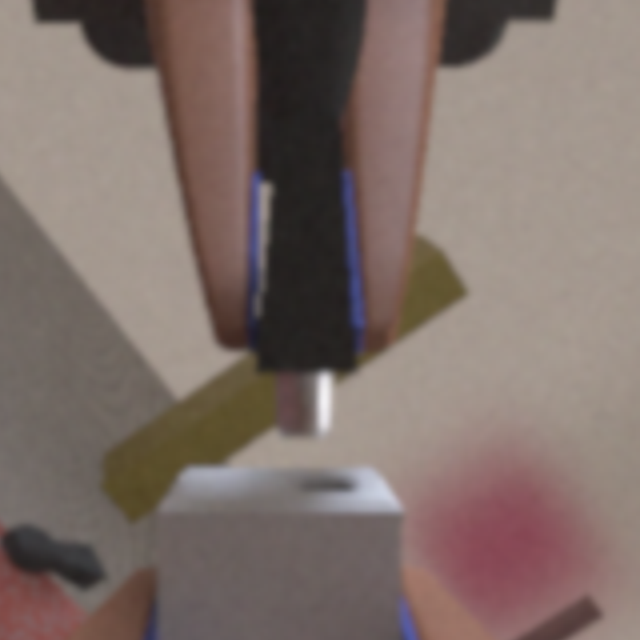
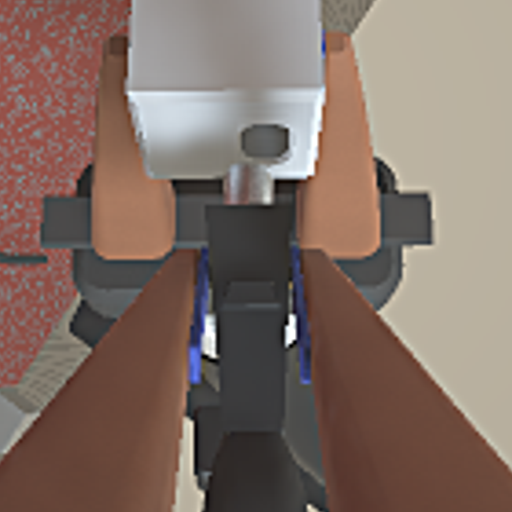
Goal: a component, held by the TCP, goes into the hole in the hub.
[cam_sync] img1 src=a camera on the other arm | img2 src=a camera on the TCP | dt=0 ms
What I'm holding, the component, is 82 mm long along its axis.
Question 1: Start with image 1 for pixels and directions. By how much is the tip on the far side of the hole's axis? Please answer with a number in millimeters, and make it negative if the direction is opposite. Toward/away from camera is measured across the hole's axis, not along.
1
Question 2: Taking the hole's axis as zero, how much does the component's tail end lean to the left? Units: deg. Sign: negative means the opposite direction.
0
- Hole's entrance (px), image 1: [326, 483]
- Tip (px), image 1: [303, 434]
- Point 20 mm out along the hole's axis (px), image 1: [326, 352]
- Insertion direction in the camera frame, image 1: [0.00, 0.99, 0.12]
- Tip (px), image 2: [247, 178]
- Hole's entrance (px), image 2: [265, 145]
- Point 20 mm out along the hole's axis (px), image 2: [267, 245]
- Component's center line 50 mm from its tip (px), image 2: [253, 463]
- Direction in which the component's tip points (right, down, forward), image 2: [-0.01, -0.88, 0.47]
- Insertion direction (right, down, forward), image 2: [0.00, -0.89, 0.47]
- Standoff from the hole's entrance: 7 mm
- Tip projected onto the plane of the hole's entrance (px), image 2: [247, 142]
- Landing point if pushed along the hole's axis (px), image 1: [303, 481]
